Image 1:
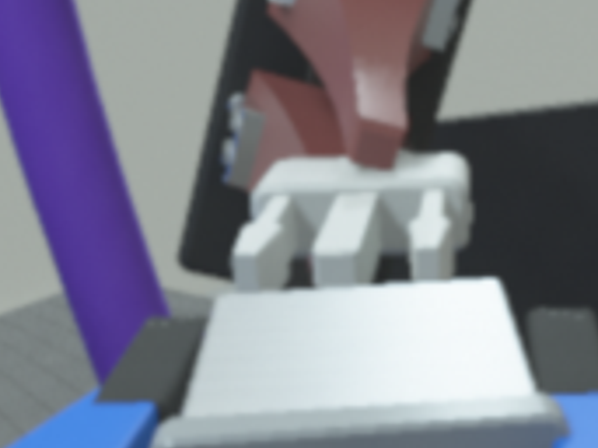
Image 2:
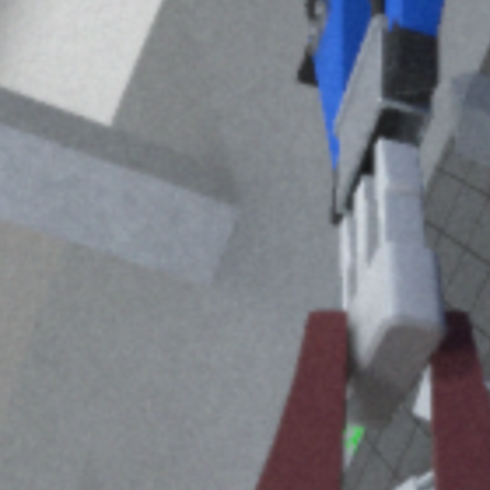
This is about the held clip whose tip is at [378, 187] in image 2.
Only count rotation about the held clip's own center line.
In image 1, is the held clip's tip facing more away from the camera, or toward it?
toward
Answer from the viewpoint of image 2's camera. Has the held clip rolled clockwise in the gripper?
yes
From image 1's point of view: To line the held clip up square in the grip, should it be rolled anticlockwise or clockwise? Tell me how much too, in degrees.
clockwise, 19°
